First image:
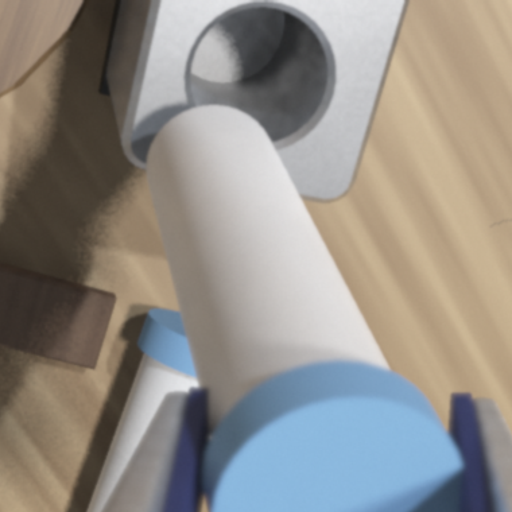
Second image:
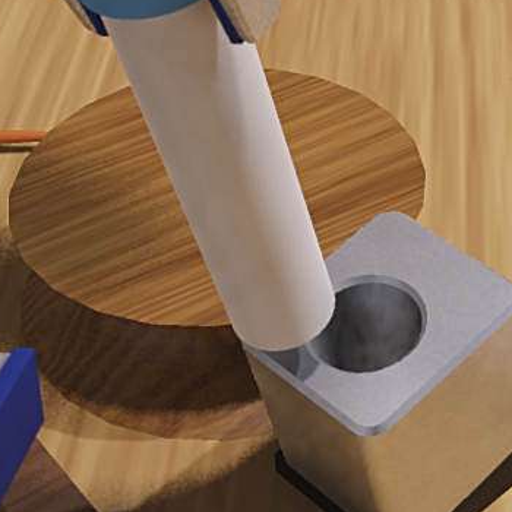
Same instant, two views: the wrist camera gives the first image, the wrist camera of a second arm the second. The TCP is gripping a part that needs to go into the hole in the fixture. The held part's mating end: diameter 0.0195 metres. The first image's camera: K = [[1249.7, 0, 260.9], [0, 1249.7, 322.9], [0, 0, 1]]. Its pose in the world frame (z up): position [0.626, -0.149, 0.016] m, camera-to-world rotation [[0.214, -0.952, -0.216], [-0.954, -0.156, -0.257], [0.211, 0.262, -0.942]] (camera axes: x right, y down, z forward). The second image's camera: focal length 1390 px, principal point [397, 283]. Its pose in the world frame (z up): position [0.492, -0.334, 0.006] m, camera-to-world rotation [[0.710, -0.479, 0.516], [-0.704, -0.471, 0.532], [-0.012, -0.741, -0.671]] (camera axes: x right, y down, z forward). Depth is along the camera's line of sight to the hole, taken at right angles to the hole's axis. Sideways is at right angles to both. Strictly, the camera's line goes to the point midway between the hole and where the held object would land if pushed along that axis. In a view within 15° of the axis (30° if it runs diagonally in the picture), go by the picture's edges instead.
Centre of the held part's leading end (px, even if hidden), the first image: [210, 165]
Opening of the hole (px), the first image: [261, 79]
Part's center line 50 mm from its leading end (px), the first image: [268, 318]
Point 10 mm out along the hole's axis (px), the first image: [272, 96]
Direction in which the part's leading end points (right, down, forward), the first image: [-0.17, -0.46, 0.87]
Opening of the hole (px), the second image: [364, 322]
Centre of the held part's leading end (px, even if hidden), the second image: [283, 310]
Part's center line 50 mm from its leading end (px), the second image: [212, 118]
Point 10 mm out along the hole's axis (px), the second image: [356, 289]
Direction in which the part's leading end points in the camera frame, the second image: [0.16, 0.61, 0.77]
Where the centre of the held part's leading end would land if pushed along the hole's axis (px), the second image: [295, 345]
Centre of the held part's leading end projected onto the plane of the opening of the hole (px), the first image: [201, 144]
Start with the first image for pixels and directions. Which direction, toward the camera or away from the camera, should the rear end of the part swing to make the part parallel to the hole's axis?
Toward
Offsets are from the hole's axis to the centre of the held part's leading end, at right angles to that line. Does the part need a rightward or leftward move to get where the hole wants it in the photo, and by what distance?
Rightward, 13 mm
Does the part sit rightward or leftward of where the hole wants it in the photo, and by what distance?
Leftward, 13 mm
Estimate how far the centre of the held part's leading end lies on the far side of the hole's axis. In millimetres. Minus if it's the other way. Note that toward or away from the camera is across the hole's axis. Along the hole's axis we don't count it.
5
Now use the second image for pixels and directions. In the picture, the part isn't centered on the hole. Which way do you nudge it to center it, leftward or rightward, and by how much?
Rightward, 14 mm
